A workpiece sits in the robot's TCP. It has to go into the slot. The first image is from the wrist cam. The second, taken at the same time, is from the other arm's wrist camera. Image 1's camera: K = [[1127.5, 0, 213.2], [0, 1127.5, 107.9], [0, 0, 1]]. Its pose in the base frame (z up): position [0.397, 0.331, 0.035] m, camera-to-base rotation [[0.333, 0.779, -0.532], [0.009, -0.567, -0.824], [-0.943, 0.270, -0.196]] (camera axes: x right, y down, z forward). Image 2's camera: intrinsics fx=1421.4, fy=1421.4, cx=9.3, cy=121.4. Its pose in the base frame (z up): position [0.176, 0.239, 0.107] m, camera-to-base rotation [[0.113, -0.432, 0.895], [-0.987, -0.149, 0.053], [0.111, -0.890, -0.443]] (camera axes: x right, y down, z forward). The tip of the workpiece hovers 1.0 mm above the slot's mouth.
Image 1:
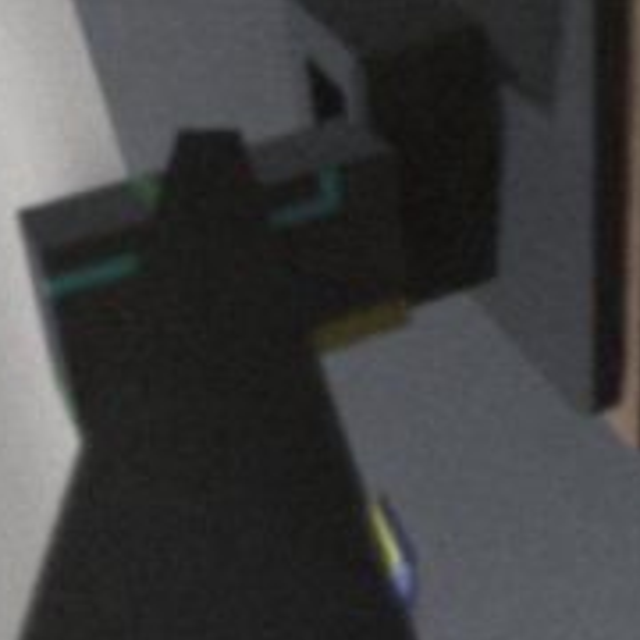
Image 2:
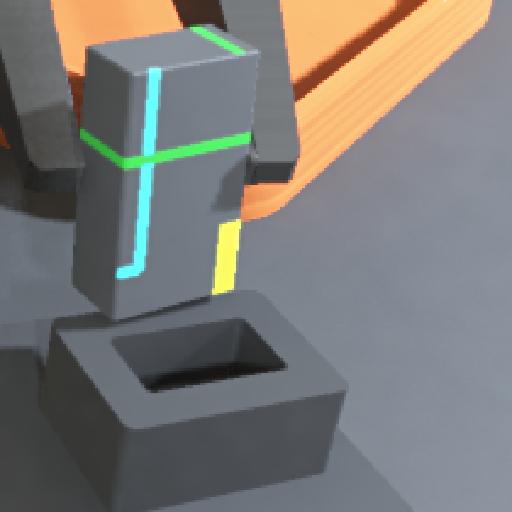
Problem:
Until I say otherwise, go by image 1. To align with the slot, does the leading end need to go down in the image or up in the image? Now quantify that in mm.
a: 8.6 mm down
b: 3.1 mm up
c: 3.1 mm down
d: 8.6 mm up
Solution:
d

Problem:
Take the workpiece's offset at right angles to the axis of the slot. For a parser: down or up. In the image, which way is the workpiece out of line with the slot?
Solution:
down

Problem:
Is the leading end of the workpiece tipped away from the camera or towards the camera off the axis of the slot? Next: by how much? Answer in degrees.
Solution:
5 deg away

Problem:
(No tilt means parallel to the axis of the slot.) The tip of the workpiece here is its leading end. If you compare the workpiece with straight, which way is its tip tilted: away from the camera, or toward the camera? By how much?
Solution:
Away from the camera, 5 degrees

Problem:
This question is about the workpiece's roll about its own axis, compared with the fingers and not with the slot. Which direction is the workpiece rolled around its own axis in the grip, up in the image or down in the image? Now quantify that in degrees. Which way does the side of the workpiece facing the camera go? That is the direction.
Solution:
21 deg up

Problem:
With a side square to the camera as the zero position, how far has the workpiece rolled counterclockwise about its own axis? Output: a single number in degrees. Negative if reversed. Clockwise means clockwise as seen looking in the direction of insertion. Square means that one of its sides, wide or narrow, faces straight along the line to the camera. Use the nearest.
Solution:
-30

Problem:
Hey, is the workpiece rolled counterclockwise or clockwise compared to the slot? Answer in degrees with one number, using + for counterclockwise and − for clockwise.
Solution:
6

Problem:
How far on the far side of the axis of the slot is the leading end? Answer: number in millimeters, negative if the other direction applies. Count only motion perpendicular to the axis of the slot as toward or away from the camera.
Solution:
-11.8

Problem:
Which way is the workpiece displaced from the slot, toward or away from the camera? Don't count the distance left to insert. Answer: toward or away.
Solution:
toward
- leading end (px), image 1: (379, 219)
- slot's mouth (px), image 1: (333, 152)
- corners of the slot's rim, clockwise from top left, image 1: (304, 51), (345, 92), (363, 253), (324, 204)
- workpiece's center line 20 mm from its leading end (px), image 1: (203, 274)
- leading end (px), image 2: (152, 287)
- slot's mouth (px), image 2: (198, 353)
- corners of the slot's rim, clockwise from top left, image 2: (106, 338), (242, 317), (290, 368), (149, 393)
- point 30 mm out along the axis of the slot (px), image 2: (239, 156)
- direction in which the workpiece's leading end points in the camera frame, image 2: [-0.03, 0.91, 0.41]
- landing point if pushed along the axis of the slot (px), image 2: (151, 293)
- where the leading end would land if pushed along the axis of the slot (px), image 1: (387, 217)
